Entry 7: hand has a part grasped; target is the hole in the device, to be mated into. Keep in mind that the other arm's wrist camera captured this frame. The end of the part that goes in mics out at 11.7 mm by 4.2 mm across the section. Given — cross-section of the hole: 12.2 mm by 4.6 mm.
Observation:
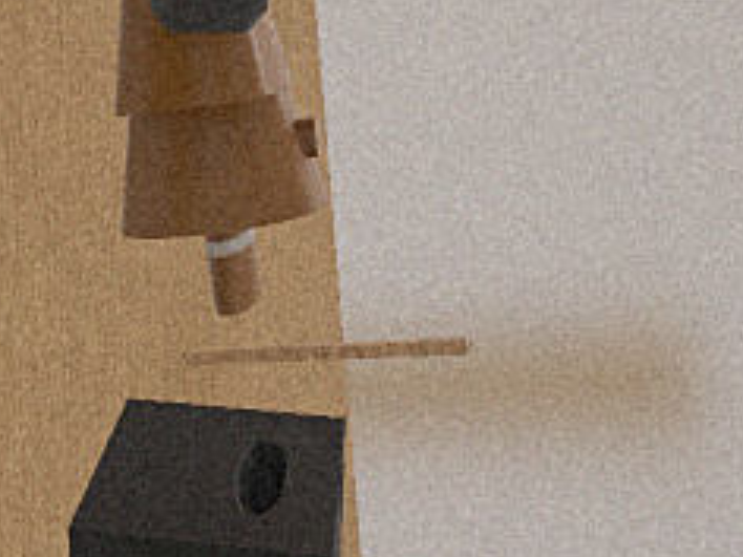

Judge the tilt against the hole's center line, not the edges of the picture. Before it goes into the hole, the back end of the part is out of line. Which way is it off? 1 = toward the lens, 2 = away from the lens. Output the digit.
2
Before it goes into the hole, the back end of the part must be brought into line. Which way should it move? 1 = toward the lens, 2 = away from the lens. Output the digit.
1
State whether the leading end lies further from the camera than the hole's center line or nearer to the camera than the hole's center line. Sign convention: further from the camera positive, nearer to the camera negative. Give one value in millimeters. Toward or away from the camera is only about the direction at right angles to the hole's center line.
1
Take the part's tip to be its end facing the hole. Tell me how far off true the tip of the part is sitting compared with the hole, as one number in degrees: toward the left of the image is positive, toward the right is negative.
-8°
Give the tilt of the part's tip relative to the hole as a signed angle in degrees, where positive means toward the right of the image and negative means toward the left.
+8°
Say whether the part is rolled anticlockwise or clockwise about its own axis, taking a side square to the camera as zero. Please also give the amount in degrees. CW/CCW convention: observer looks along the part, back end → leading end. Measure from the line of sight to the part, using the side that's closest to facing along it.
clockwise, 12°
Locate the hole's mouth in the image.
(262, 474)
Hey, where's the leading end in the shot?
(239, 300)
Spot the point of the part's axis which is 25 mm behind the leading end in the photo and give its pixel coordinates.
(202, 41)
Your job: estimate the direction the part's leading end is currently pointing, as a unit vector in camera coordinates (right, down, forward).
[0.14, 0.99, 0.06]
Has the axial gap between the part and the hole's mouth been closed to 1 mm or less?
no
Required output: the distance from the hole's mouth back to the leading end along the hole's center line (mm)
18 mm
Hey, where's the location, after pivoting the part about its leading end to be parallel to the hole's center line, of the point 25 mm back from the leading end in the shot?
(240, 45)
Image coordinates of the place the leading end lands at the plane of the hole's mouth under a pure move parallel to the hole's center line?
(238, 465)
